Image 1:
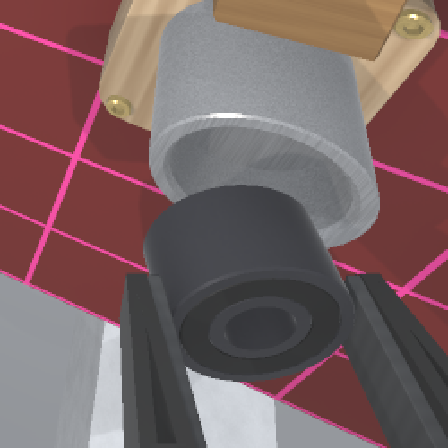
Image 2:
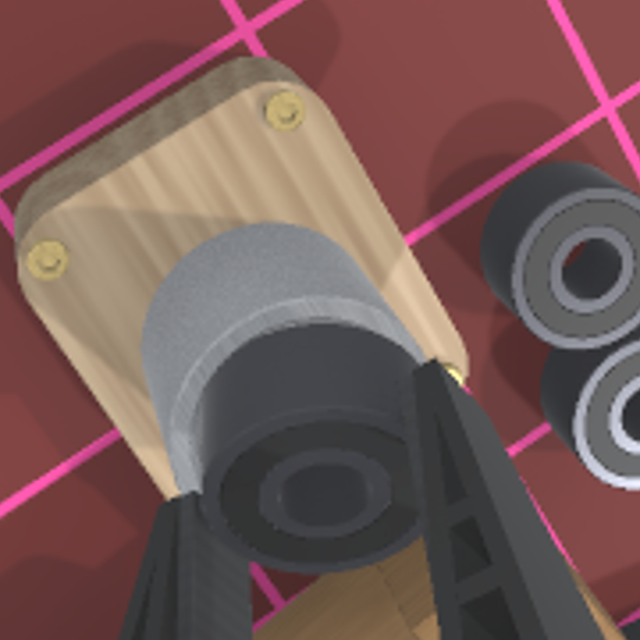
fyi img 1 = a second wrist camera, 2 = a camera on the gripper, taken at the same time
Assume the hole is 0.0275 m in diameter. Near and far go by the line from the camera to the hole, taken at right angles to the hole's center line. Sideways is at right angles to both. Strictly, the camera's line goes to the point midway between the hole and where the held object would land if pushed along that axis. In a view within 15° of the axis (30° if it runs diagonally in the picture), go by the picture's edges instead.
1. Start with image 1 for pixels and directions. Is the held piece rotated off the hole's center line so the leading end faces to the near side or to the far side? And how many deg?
far side, 4°
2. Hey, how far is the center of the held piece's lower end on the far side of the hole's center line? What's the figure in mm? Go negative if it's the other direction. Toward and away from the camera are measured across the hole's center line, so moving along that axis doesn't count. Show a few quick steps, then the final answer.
Image 1: leading end at (227, 242), hole at (256, 186)
Image 2: leading end at (316, 409), hole at (306, 428)
Let g be the gap along the axis, d the offset away from image 1's camera, and s the offset to the right in image 1
s ≈ -4.5 mm
In image 1 it looks 8.7 mm out along the axis: 0.85 g + 0.53 d + 0.01 s = 8.7
In image 2 it looks -1.3 mm out along the axis: 0.55 g - 0.76 d + 0.35 s = -1.3
Solving: g = 7.2 mm, d = 4.9 mm
Answer: +4.9
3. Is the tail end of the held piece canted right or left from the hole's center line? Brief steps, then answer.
Leading end at (227, 242)
10 mm back along its center line: (253, 312)
If it were straight, that would be at (227, 313)
The difference has a component of 27.1 px right
At about 7.65 px/mm, that's 27.1 / 7.65 = 3.5 mm
Its tail end leans asin(3.5 / 10) = 20° that way, so its leading end points left
Answer: right
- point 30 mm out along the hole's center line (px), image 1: (266, 418)
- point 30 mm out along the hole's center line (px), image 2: (383, 581)
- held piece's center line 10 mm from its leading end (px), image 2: (323, 479)
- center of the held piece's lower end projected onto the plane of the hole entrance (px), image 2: (301, 379)
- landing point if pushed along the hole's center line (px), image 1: (227, 198)
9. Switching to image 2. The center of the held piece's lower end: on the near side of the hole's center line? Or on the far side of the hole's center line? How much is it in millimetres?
near side, 6.3 mm
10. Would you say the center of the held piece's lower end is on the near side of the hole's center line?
yes
